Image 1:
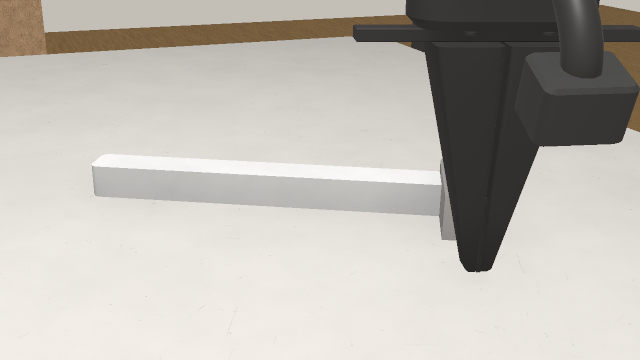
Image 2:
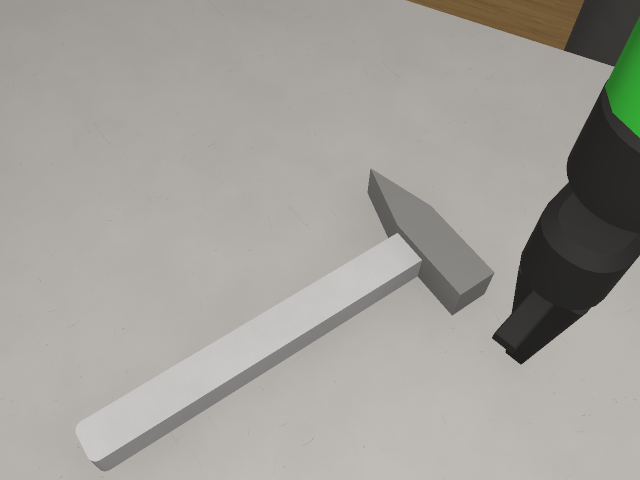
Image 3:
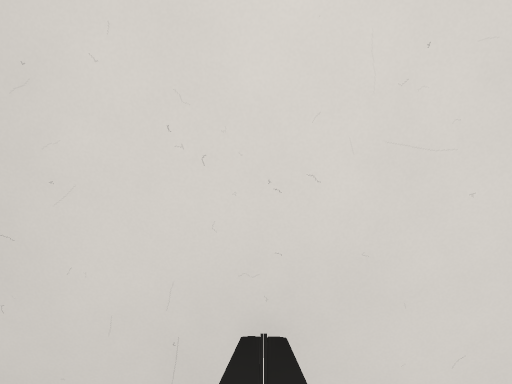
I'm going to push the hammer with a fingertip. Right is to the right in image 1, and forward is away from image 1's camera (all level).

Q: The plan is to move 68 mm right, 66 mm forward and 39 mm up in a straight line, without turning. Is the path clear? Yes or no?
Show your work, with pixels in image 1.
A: Path of the gripper's tip: (475, 267) to (579, 152)
Height above the table: 5 mm to 43 mm
Nothing is in the way.
Answer: Yes
